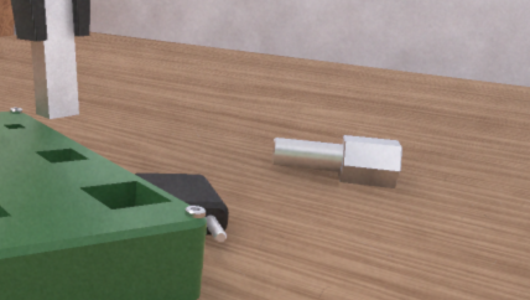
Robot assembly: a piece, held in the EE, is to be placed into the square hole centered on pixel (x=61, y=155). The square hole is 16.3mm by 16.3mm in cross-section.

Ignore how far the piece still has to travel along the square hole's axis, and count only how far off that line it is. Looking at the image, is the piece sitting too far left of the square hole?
Yes
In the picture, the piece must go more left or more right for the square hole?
More right
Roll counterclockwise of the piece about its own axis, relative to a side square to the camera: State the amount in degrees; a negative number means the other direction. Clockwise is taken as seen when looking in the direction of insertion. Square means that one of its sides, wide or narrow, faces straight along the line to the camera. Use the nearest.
25
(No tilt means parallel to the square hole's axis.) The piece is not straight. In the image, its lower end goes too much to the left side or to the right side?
right
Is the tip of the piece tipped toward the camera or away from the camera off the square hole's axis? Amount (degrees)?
2 degrees toward
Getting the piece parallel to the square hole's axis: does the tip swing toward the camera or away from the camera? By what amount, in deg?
2 degrees away
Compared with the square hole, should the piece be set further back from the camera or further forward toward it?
Further forward
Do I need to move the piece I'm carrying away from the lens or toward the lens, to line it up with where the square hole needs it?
I need to move it toward the lens.
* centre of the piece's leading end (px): [57, 114]
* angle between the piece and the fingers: 0 degrees
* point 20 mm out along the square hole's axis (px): [63, 105]
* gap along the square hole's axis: 3.4 mm
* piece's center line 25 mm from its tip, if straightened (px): [59, 60]
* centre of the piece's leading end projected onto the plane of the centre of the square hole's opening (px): [57, 121]
